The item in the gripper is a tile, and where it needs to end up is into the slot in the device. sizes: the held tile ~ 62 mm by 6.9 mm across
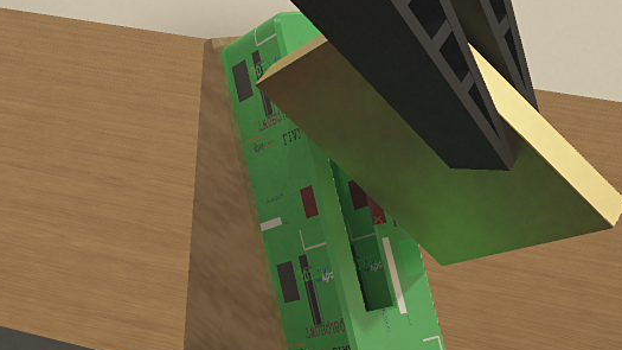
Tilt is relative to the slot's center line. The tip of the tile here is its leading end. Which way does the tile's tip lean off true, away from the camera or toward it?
Away
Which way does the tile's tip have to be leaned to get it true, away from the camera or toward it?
Toward
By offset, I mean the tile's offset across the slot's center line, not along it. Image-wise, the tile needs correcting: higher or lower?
Lower
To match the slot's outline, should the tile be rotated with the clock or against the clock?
with
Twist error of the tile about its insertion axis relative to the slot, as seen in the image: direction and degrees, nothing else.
counterclockwise 38°
